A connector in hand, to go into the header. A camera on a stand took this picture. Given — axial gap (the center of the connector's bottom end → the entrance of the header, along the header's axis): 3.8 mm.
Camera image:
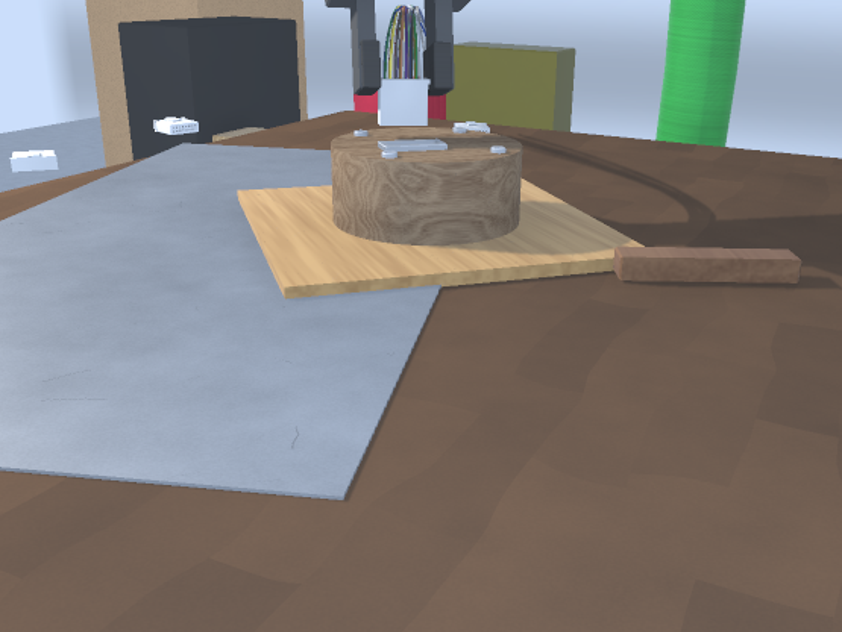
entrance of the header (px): (412, 142)
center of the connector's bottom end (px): (402, 125)
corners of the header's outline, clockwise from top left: (385, 141), (434, 140), (439, 143), (389, 145)
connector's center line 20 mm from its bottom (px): (403, 82)
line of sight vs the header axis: 80°
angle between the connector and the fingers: 14°
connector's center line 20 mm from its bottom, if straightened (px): (402, 82)
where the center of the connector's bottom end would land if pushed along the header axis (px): (402, 133)
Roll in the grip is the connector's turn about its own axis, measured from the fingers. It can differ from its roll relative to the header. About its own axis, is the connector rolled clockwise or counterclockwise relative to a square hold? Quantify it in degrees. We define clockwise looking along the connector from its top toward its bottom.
0°
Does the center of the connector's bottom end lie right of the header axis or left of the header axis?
left
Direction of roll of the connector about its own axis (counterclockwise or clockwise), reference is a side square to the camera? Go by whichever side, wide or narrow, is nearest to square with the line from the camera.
counterclockwise
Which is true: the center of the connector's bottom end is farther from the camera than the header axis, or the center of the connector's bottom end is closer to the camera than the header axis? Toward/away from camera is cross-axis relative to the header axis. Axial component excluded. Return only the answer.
farther
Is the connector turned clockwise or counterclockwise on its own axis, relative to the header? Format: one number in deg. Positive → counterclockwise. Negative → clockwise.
-5
